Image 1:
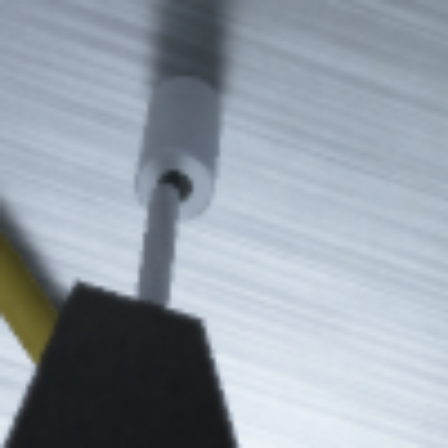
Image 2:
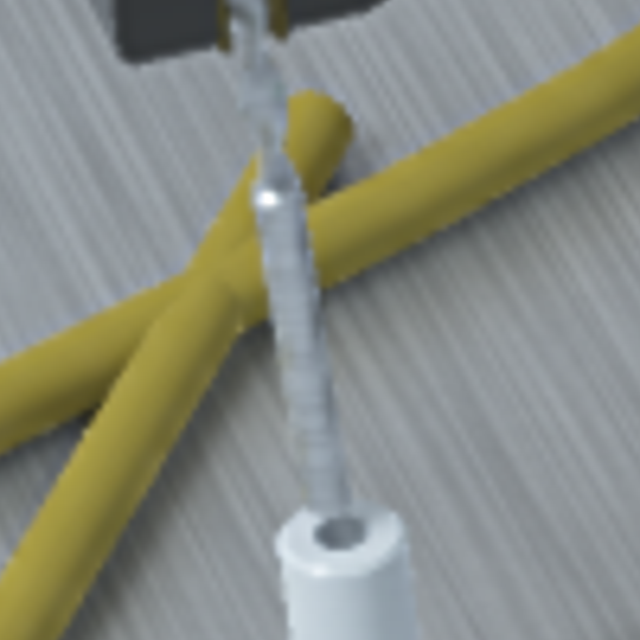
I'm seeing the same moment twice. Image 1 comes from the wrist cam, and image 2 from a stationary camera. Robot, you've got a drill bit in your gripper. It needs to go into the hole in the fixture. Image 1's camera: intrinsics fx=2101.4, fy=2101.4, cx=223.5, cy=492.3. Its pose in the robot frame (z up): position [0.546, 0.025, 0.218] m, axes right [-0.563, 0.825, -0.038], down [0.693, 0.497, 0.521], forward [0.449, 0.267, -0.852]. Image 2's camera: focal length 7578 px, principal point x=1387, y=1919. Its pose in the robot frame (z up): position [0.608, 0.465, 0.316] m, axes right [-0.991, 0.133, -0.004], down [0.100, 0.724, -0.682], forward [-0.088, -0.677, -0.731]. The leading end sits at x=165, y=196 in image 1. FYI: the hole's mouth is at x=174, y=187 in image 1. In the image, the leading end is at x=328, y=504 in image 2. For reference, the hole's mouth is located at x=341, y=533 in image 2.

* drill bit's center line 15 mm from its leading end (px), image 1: x=156, y=265
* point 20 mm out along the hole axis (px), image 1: x=161, y=272
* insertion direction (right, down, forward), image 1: [0.04, -0.52, 0.85]
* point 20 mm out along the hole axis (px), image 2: x=308, y=271
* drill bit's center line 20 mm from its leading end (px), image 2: x=286, y=247
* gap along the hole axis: 2 mm
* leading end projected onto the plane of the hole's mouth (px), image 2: x=331, y=528
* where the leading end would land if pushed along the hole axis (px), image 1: x=166, y=188

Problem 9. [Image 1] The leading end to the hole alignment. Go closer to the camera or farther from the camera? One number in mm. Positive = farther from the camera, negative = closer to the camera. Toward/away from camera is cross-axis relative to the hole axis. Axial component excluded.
0

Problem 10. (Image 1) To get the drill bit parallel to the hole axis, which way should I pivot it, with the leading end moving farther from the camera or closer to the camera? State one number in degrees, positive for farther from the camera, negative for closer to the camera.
2

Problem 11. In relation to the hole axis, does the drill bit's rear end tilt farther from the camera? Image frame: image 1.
yes
